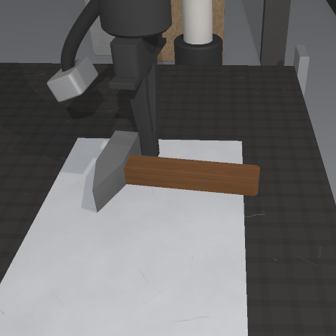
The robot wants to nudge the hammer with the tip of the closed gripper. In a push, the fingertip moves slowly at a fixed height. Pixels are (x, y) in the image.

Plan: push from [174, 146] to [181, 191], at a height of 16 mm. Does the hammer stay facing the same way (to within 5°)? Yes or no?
No

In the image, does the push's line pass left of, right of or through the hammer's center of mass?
Right of it

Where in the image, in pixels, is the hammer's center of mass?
[122, 164]

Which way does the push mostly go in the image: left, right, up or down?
down
